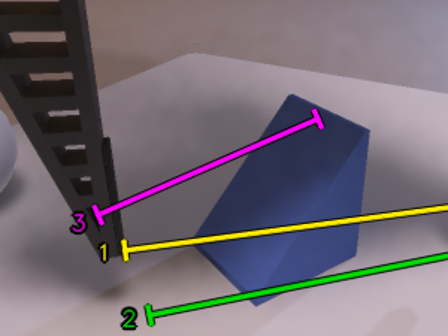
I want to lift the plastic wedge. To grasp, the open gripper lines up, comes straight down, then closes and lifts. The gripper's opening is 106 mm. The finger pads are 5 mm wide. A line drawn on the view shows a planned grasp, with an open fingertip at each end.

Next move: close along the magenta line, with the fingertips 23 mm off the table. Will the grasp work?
No.
